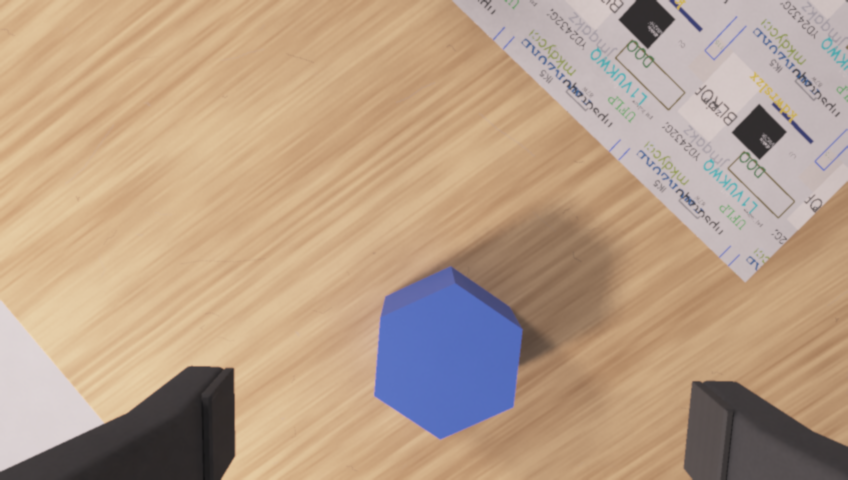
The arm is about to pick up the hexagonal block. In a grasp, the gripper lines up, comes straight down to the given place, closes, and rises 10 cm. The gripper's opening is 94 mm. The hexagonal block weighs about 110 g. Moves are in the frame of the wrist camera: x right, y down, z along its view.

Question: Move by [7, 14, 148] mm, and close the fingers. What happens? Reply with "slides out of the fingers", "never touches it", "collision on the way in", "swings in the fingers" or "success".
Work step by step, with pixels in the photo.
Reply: Open fingertips: [350, 350] and [562, 356]
Their height above the table: 31 mm
Way in: clear.
The fingers overlap it by 8 mm from their tips.
Width at the pads: 61 mm
Once gripped, the pads press on it head-on.
Weight: about 110 g
Center of mass: [445, 348], 2 mm horizontally from the middle of where it's gripped
The pads can hold that.
Answer: success

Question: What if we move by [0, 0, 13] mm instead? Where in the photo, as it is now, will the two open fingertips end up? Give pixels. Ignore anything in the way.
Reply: [252, 396] and [663, 408]

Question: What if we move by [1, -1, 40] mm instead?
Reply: [282, 368] and [628, 378]

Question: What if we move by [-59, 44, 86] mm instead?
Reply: [140, 471] and [412, 479]

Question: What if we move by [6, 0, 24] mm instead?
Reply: [290, 384] and [670, 395]

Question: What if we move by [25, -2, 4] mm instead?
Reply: [359, 399] and [798, 412]

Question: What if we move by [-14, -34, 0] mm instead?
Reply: [166, 246] and [617, 259]
